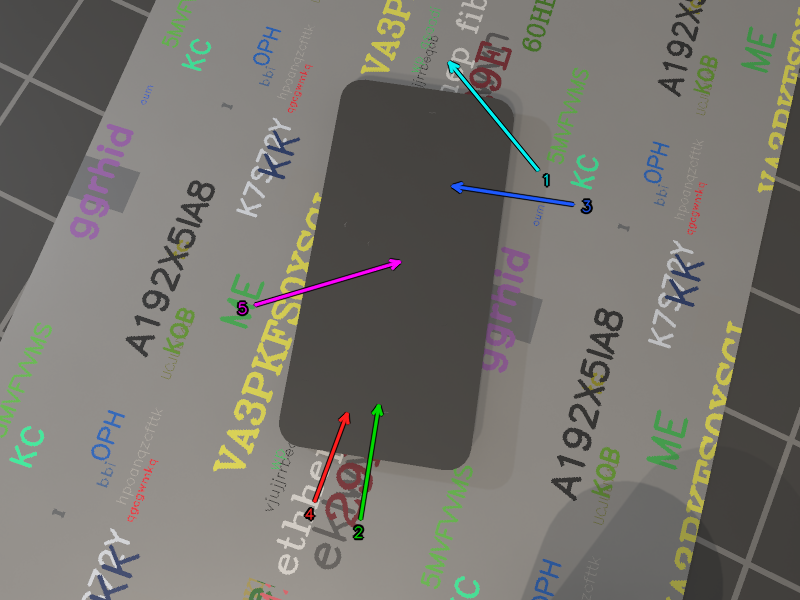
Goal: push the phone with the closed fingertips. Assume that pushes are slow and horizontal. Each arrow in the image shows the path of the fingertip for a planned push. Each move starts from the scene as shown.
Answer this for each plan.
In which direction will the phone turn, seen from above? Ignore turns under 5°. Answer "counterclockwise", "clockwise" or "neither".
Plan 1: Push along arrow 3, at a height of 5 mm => counterclockwise
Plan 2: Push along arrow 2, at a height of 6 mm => neither
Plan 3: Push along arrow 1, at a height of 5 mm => counterclockwise
